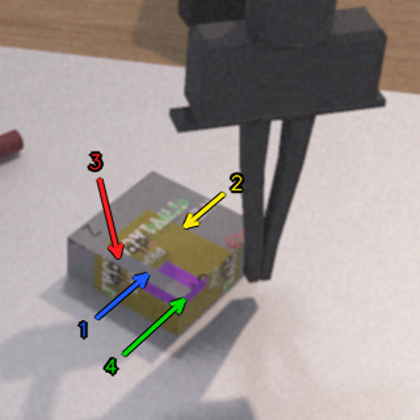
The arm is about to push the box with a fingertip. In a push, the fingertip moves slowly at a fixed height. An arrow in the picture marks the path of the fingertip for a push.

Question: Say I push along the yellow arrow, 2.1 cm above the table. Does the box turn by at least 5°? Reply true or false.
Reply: false

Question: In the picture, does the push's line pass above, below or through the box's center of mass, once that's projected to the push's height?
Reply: Through it

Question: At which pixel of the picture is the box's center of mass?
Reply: [164, 249]

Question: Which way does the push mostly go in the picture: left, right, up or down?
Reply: left

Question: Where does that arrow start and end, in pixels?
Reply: From [223, 194] to [185, 225]
